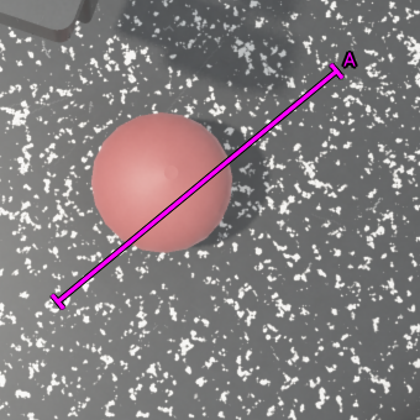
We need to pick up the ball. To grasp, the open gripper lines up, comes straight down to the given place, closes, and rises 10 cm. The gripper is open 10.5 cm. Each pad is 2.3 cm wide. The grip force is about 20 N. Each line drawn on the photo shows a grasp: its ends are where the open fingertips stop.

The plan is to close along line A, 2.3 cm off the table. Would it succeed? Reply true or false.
true
